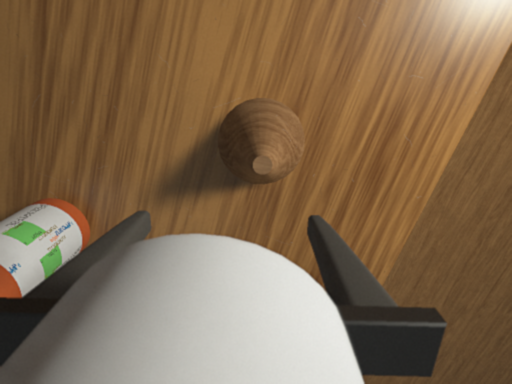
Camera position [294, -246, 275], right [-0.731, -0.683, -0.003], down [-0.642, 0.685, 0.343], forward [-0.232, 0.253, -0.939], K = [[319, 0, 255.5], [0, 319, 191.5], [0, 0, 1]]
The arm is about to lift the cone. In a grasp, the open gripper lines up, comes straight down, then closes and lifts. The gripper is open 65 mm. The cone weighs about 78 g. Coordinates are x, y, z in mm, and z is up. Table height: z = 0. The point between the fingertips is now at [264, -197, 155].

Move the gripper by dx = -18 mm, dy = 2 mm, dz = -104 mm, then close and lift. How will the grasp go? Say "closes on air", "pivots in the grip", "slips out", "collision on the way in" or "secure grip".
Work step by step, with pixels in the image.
Open fingertips: [212, 177] and [300, 179]
Their height above the table: 51 mm
Way in: clear.
The fingers overlap it by 10 mm from their tips.
They meet a corner or a slope.
That's too steep for friction to hold.
Answer: slips out
